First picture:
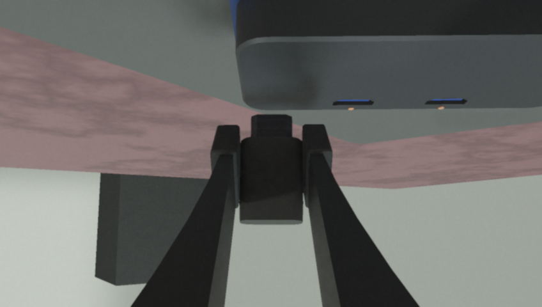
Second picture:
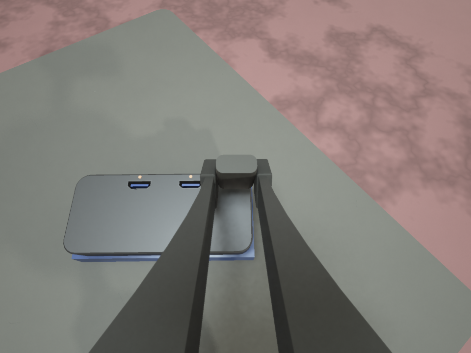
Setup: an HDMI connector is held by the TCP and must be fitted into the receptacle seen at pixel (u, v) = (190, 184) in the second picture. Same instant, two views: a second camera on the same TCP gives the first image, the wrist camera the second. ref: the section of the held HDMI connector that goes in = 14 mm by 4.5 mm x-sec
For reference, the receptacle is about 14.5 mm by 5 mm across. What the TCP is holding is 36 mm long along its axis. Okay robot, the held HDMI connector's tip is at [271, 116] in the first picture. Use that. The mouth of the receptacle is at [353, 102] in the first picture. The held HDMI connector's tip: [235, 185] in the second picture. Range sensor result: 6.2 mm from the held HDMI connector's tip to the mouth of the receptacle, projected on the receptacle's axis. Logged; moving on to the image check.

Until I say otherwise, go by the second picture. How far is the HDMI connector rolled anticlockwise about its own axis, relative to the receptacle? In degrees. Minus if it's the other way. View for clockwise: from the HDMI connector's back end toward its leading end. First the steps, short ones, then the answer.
Across its leading end, its midline runs from [224, 185] to [247, 185]
Matched to the receptacle, that would run from [224, 185] to [247, 185]
So it's rolled about 0°
Answer: 0
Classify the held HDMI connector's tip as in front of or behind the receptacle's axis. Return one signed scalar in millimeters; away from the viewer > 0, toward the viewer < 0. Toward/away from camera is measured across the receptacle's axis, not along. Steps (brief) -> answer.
The second picture: leading end at [235, 185], receptacle at [190, 184]
The first picture: leading end at [271, 116], receptacle at [353, 102]
Let g be the gap along the axis, d the offset away from the second picture's camera, and s the offset to the right in the second picture
s ≈ 27.1 mm
In the second picture it looks -12.9 mm out along the axis: 0.37 g + 0.91 d - 0.21 s = -12.9
In the first picture it looks 2.4 mm out along the axis: 0.93 g + 0.37 d + 0.02 s = 2.4
Solving: g = 6.1 mm, d = -10.4 mm
Answer: -10.4
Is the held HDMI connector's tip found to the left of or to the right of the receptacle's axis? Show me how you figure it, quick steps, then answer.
Leading end at [235, 185], receptacle at [190, 184]
Gap along the axis ≈ 6.2 mm
Pushed straight in, it lands at [235, 188]
Its miss has a component of 42.6 px to the right
Scale that way ≈ 1.57 px/mm
Offset = 42.6 / 1.57 = 27.1 mm
Answer: right
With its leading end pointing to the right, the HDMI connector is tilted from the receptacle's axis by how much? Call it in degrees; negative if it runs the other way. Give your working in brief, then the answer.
Leading end at [235, 185]
30 mm back along its center line: [236, 168]
If it were straight, that would be at [235, 166]
The difference has a component of 0.2 px to the right
At about 1.97 px/mm, that's 0.2 / 1.97 = 0.1 mm
Its back end leans asin(0.1 / 30) = 0° that way
Answer: 0
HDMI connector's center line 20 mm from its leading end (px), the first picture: [271, 173]
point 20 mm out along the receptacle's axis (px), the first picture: [357, 157]
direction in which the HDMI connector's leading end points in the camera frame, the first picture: [0.00, -0.95, 0.31]
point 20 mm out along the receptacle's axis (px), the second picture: [184, 172]
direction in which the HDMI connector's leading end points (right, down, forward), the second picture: [-0.01, 0.32, 0.95]
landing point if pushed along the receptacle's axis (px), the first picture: [271, 99]
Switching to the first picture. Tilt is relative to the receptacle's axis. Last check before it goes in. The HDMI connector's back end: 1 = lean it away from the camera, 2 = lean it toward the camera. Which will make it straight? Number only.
1
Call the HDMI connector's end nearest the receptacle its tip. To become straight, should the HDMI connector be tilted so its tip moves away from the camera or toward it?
It should be tilted so its tip moves toward the camera.
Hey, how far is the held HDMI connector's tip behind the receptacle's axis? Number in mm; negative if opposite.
-6.3
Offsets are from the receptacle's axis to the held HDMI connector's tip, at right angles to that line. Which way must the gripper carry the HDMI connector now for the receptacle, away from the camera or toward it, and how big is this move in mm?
Away from the camera, 6.3 mm.
